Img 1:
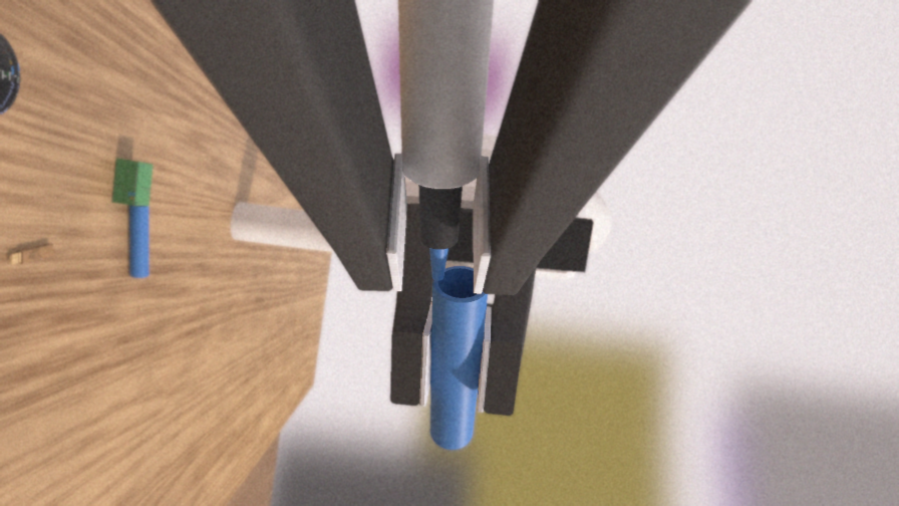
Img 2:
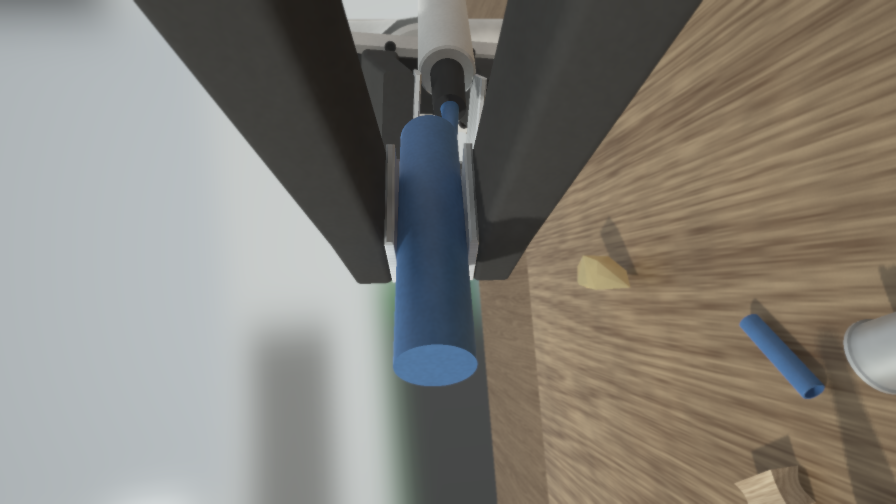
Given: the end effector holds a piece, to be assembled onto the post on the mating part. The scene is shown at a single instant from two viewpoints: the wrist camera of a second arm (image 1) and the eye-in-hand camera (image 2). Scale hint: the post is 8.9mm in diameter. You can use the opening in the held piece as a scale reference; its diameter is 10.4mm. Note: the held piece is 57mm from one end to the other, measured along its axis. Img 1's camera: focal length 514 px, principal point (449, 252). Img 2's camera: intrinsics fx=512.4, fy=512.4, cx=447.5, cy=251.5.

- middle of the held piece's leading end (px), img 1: (460, 282)
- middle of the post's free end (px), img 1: (438, 276)
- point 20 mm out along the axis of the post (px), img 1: (436, 338)
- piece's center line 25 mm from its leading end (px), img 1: (456, 356)
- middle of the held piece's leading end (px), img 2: (429, 138)
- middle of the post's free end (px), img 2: (451, 135)
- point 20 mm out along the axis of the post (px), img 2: (456, 195)
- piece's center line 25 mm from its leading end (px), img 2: (431, 216)
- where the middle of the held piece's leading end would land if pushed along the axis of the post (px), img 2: (428, 134)
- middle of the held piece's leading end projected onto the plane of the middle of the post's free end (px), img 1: (461, 278)
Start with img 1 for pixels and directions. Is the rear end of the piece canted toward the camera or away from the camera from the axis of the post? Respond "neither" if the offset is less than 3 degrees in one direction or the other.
neither
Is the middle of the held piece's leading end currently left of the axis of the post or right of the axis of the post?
right
